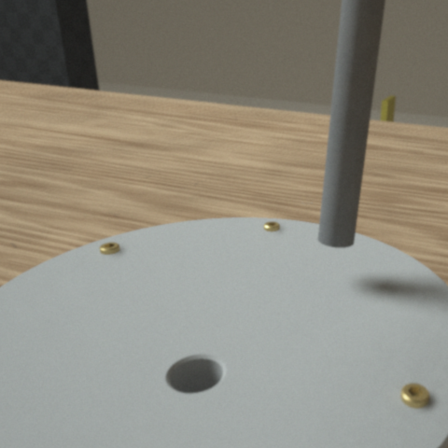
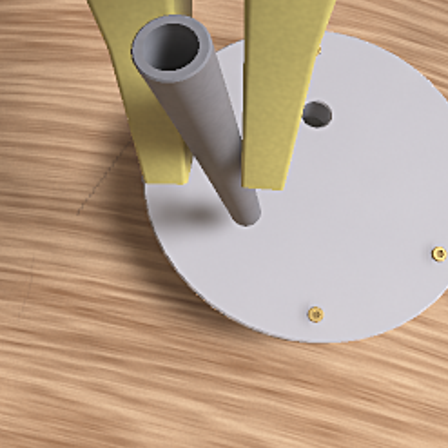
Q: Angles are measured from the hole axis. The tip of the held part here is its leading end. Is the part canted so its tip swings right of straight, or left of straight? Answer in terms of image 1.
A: Left

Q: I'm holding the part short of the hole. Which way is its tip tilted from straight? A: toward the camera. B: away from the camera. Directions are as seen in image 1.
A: A

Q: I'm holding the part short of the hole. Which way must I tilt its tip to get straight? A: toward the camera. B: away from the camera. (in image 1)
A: B

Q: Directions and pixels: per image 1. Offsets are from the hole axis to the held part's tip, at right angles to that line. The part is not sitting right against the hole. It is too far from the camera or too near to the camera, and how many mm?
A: Too far from the camera, by 27.3 mm.

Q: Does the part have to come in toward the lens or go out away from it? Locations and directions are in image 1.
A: in

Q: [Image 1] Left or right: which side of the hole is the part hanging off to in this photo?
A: right

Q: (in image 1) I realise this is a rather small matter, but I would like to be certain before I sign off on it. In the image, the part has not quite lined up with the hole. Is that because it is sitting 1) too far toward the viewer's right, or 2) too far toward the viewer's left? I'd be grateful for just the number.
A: 1

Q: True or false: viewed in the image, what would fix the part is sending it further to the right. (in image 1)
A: False
